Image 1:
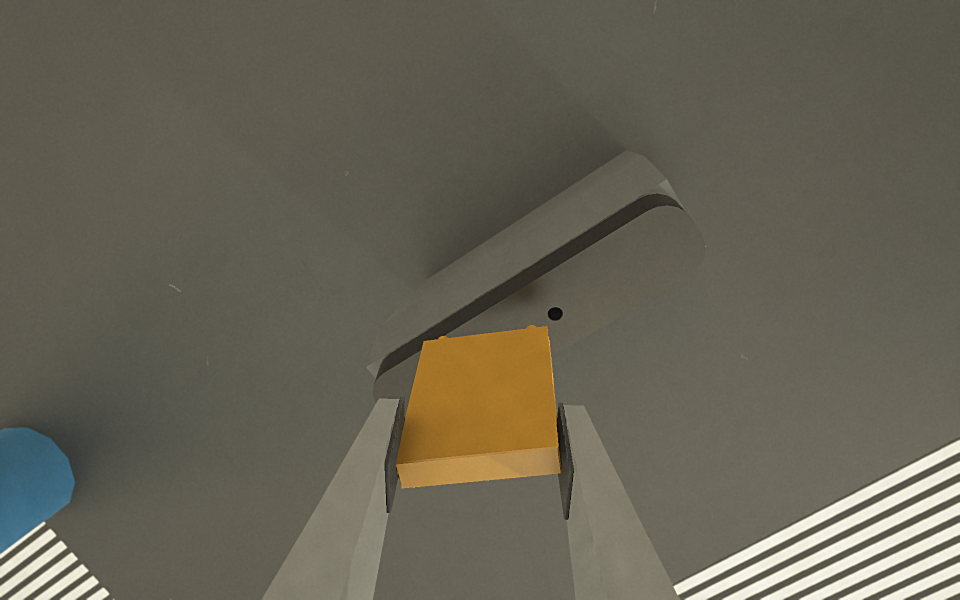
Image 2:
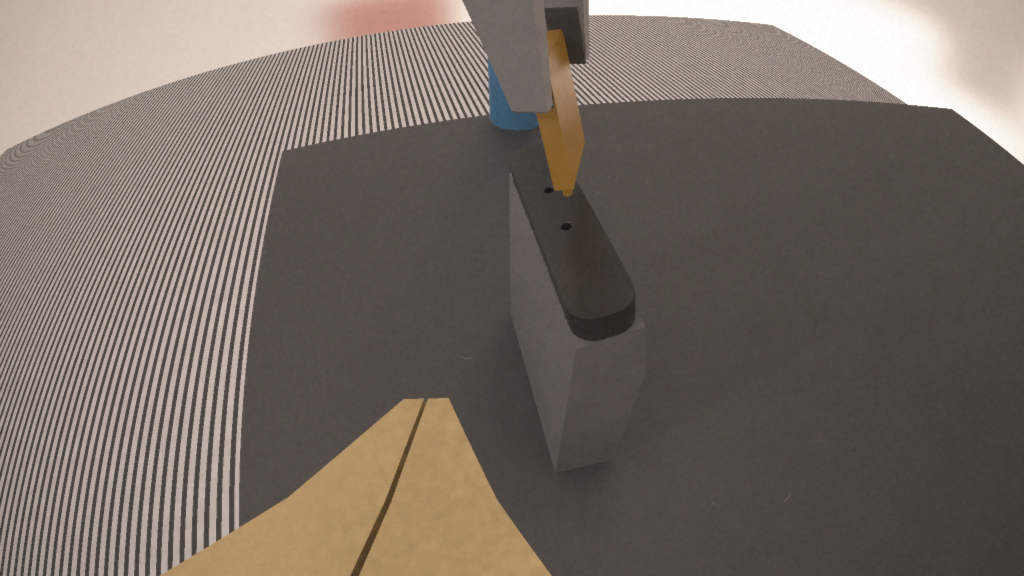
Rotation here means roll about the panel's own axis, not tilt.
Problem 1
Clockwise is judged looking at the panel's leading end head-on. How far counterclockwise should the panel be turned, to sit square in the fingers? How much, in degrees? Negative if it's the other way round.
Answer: 11
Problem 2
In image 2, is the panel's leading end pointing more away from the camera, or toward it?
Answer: away
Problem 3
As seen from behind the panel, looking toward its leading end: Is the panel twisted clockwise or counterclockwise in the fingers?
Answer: counterclockwise
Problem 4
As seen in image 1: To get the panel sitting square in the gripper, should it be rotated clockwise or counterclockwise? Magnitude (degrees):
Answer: clockwise, 11°
